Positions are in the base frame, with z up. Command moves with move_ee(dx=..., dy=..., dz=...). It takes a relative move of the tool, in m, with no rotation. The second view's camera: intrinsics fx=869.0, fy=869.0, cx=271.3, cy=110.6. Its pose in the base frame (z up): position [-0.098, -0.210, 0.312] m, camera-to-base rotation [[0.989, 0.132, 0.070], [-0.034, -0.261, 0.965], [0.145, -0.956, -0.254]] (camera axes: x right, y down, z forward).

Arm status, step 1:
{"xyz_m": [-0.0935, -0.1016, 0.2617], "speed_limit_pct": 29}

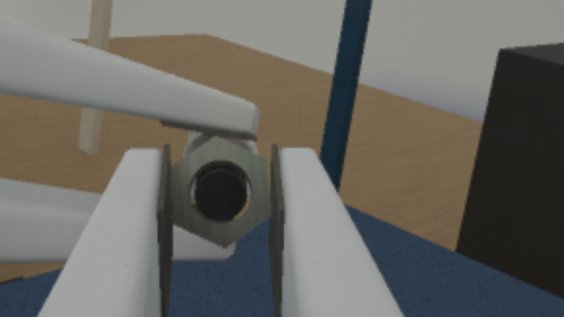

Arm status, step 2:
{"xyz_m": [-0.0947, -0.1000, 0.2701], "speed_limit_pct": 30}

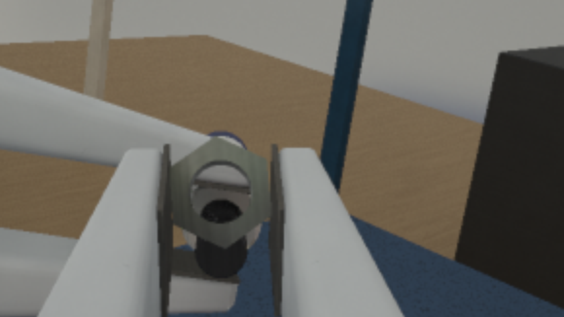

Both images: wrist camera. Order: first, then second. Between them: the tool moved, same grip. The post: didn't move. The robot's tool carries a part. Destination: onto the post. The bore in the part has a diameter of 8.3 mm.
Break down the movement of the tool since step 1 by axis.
[-0.0012, 0.0016, 0.0084]

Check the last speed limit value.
30%

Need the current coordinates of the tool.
[-0.0947, -0.1000, 0.2701]
